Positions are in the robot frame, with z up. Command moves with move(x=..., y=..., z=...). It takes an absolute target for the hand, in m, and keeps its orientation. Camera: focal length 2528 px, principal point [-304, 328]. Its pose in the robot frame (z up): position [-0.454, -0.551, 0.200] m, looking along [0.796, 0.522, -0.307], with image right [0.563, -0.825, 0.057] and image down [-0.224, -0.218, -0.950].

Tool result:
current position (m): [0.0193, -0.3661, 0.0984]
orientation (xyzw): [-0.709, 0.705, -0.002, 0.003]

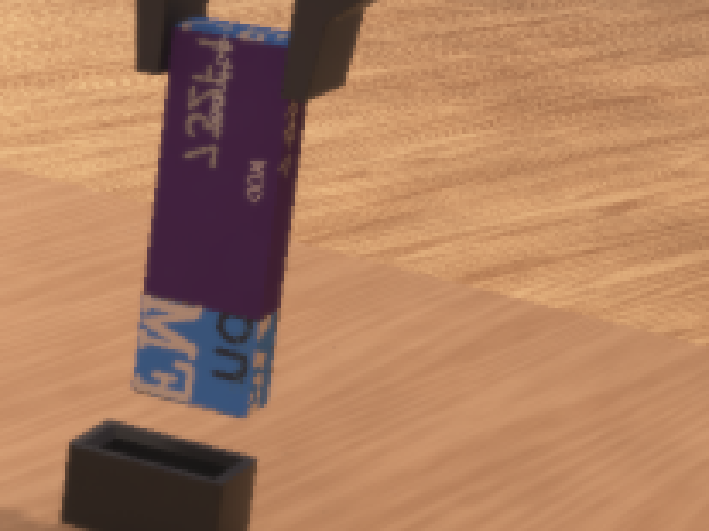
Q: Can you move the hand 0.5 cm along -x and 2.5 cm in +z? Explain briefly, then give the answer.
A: Now at [0.0193, -0.3661, 0.0984]
Move by [-0.0050, 0.0000, 0.0250]
x: 0.0193 - 0.0050 = 0.0143
y: -0.3661 + 0.0000 = -0.3661
z: 0.0984 + 0.0250 = 0.1234
Answer: move(x=0.0143, y=-0.3661, z=0.1234)
